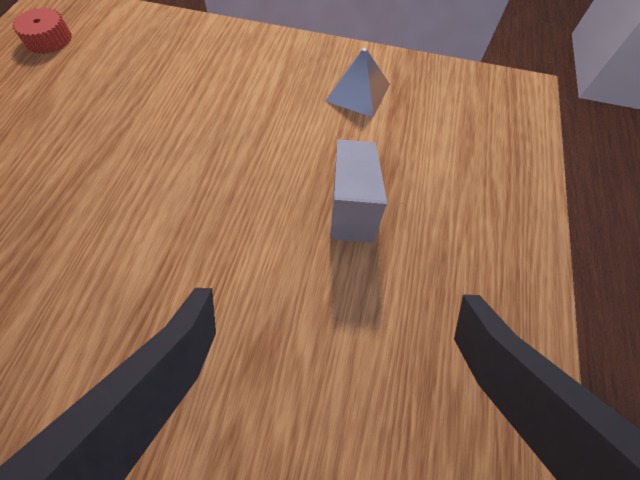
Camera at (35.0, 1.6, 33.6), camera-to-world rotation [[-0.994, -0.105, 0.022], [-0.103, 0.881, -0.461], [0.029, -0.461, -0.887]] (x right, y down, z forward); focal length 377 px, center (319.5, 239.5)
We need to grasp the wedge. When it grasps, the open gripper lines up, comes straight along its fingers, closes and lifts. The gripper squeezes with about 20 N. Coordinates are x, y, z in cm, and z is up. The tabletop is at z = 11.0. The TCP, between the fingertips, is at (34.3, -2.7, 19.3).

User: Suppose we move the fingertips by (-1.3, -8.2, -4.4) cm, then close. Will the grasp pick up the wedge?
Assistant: Yes.

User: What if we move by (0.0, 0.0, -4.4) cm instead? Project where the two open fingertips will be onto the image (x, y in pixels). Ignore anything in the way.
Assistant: (234, 337) and (426, 342)

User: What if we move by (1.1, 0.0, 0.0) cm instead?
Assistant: (185, 308) and (429, 314)
